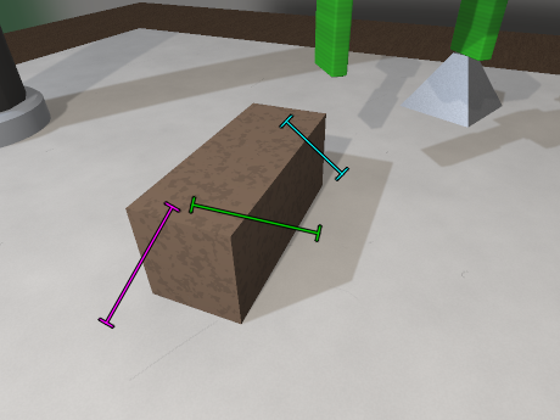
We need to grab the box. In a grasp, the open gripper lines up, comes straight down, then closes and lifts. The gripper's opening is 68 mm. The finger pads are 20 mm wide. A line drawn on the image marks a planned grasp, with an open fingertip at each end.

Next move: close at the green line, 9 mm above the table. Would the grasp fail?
No.
